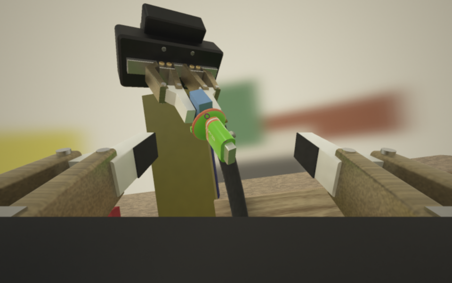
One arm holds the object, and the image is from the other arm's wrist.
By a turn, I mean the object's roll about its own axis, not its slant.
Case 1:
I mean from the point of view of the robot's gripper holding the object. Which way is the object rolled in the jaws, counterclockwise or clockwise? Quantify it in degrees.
clockwise, 15.5°
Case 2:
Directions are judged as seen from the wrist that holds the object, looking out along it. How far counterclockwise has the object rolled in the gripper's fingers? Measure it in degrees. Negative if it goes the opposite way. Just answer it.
-15.5
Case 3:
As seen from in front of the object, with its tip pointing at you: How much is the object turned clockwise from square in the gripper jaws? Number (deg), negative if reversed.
-15.5
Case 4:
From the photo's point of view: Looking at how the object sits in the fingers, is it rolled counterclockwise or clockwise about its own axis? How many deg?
counterclockwise, 15.5°
